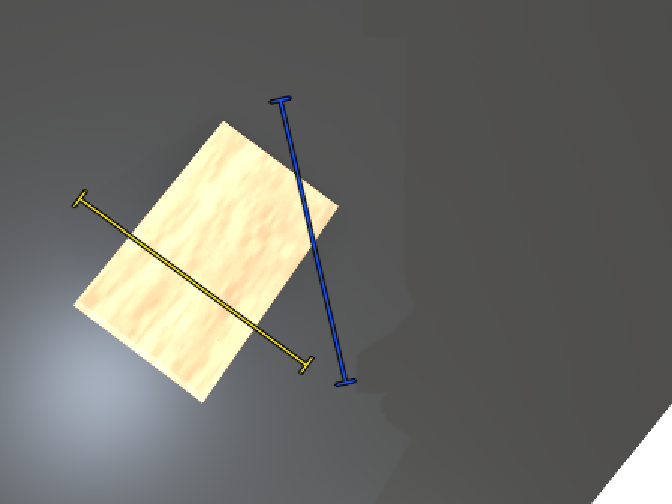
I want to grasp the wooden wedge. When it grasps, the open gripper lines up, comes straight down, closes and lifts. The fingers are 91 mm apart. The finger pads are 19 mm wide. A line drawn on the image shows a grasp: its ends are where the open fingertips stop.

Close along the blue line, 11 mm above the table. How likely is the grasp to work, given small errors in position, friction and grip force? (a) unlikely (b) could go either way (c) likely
a
